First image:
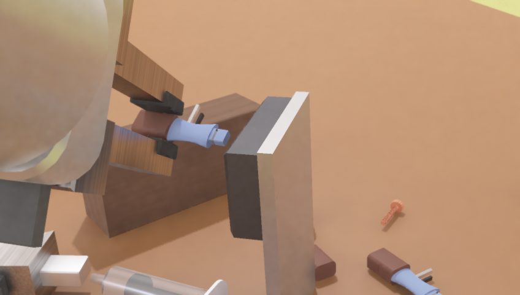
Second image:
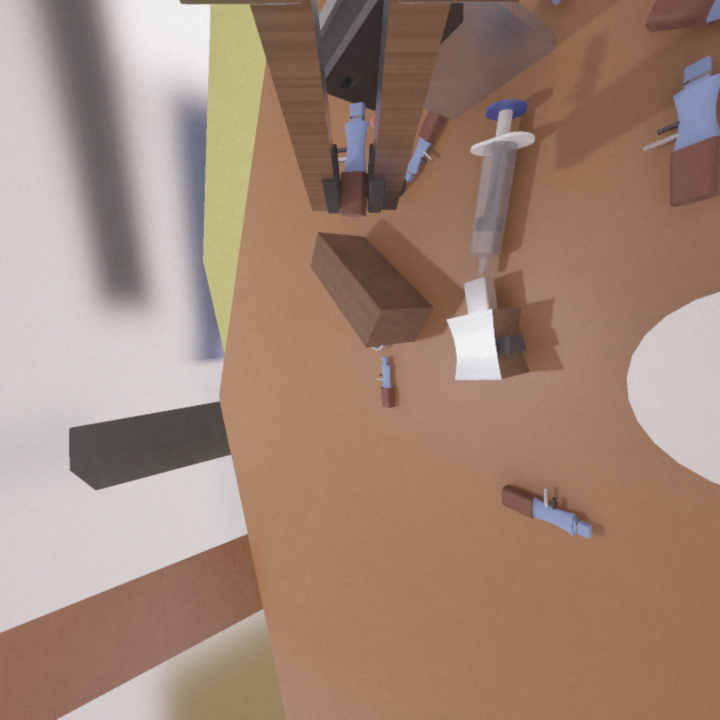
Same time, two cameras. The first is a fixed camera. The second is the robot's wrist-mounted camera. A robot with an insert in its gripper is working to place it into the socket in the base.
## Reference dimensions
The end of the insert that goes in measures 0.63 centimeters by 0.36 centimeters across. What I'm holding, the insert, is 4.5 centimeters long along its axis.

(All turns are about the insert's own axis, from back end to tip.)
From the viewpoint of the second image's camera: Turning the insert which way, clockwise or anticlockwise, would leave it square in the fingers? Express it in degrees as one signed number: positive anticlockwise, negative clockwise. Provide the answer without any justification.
-27
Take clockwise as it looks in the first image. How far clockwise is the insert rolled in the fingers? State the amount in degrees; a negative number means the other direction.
+27
